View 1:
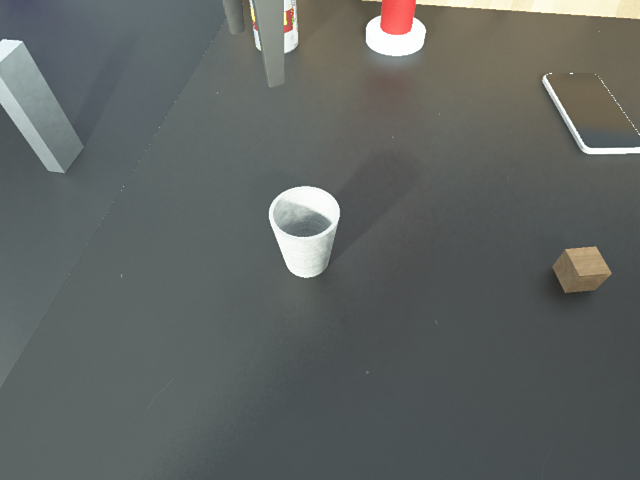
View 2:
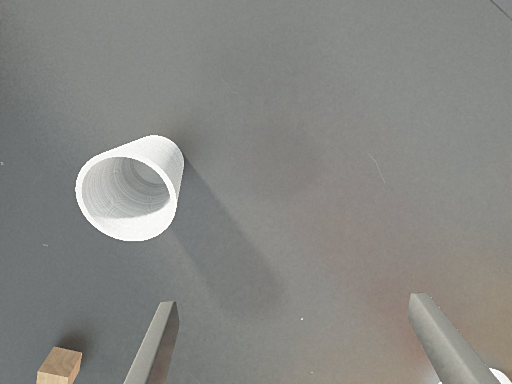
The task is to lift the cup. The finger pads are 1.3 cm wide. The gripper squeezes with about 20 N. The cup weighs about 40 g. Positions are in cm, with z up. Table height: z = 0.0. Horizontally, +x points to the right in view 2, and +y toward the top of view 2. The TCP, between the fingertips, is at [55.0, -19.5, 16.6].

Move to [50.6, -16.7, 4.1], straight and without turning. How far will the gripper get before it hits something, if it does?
About 10.3 cm

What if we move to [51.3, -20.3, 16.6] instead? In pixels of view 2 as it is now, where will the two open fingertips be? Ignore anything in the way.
[81, 330] and [304, 323]

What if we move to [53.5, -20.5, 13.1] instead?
[163, 274] and [340, 268]
